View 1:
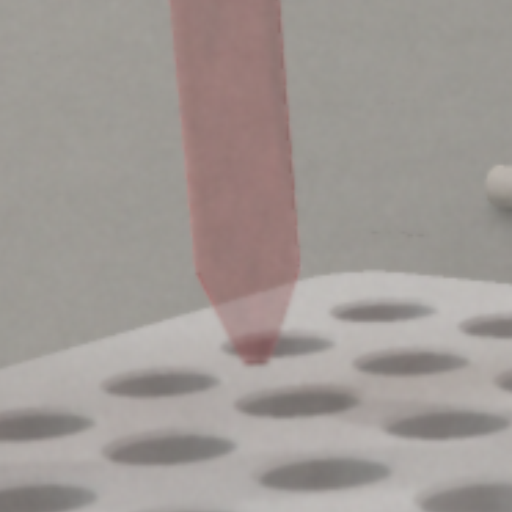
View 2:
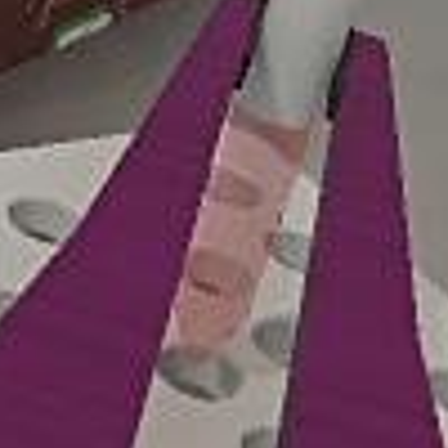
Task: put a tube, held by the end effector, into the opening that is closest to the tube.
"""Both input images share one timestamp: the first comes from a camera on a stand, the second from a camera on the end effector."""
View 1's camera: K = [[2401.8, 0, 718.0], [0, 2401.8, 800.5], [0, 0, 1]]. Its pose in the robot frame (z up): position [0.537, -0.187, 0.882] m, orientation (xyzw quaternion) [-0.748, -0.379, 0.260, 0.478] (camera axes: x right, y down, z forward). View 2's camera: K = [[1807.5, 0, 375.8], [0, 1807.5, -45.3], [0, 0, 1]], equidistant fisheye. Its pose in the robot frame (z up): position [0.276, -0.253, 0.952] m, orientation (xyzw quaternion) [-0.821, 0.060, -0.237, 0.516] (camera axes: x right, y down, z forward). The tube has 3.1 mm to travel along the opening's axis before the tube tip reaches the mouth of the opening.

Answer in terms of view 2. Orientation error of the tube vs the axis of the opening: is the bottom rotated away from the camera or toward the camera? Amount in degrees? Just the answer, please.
1° toward

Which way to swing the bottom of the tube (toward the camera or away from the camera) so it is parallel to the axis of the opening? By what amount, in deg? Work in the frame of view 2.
1° away

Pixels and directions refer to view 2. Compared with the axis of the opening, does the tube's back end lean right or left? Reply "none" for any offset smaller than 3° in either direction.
none

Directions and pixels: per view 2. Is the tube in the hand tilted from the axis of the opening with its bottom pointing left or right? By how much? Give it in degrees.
1° right

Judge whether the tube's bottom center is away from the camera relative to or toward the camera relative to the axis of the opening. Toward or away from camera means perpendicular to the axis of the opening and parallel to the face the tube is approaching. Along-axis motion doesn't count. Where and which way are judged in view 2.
toward

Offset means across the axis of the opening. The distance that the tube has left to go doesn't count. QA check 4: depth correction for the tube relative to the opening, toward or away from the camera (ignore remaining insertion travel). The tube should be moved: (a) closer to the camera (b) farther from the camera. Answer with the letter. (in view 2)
b
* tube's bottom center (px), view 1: (256, 362)
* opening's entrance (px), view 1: (300, 400)
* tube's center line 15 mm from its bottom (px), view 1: (240, 177)
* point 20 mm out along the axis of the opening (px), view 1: (276, 154)
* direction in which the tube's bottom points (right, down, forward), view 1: [0.01, 0.92, 0.38]
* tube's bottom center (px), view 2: (192, 361)
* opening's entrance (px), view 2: (199, 369)
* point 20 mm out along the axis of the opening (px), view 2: (251, 228)
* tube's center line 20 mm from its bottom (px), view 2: (242, 213)
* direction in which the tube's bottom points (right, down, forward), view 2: [-0.31, 0.89, 0.34]
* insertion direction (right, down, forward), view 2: [-0.33, 0.88, 0.36]
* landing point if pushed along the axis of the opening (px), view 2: (184, 382)
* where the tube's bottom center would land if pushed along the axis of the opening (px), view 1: (260, 399)
